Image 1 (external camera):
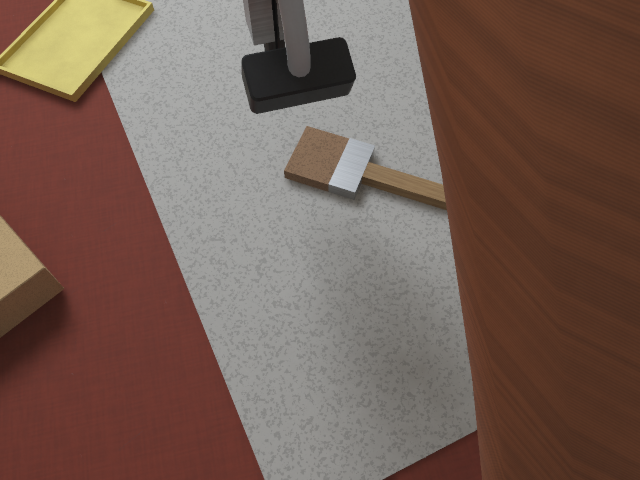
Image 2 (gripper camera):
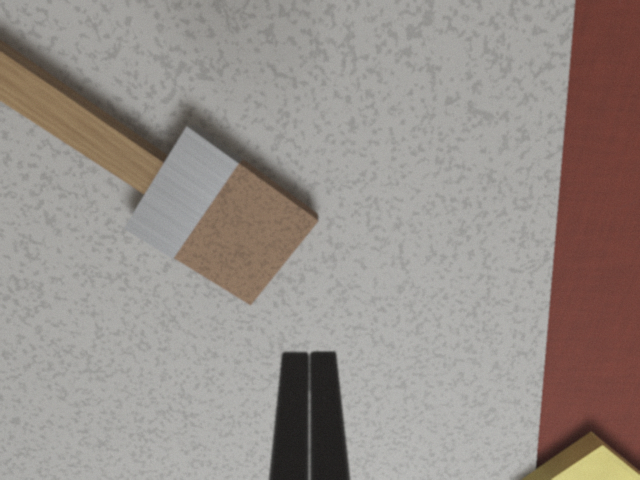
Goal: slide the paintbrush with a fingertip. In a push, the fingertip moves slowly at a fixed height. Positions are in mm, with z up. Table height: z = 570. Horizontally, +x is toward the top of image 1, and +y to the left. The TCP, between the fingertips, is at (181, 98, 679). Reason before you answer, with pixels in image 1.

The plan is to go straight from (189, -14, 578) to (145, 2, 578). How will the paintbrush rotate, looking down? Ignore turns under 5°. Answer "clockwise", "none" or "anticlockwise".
Center of mass: (367, 173)
Path: (403, 155) to (388, 193)
Looking along the push, its line passes 26 mm left of the center of mass.
Pushing on the left turns it clockwise.
Answer: clockwise
